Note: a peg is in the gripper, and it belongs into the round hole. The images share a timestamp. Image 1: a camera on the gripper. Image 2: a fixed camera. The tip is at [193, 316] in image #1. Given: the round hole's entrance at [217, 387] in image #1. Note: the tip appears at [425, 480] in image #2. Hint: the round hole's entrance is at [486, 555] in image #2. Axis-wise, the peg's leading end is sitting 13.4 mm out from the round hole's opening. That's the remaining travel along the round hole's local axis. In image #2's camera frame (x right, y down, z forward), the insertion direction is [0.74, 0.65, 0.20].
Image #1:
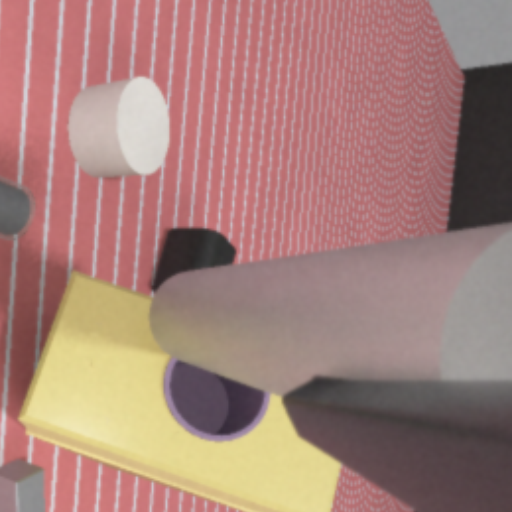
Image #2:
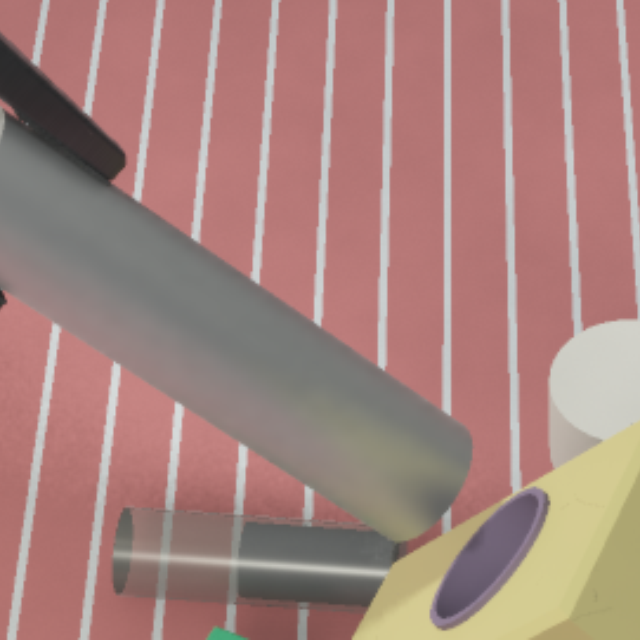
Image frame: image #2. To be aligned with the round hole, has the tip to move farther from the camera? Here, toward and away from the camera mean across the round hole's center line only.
no
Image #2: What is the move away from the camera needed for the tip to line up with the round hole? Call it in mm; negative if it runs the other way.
-20.5
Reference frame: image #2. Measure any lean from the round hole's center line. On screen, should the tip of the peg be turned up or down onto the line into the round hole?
down
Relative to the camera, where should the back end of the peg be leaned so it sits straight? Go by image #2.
Away from the camera
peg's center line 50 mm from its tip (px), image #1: [267, 324]
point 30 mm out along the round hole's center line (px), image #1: [246, 371]
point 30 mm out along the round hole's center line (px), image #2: [369, 459]
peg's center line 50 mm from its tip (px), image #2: [236, 355]
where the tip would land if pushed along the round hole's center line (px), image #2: [475, 522]
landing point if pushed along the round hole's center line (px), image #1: [184, 327]
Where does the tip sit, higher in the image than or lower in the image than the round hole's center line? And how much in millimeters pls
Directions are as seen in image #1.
higher, 18.7 mm
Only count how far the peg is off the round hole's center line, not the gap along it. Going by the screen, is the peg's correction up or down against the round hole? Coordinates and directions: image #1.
The correction is down on the screen.
